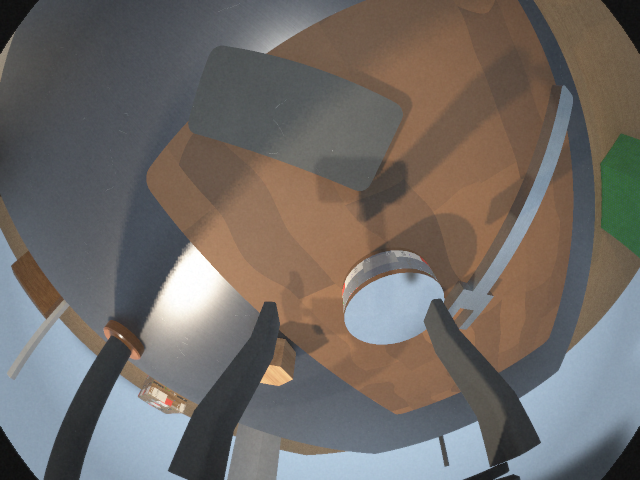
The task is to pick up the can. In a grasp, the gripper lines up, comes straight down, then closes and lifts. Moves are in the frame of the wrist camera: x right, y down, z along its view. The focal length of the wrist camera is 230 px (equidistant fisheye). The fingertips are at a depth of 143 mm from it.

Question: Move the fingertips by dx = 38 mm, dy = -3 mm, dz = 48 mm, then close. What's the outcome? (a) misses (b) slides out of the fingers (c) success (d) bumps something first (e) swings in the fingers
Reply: c

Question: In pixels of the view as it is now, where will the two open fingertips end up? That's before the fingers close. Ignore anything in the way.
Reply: (332, 294) and (441, 290)
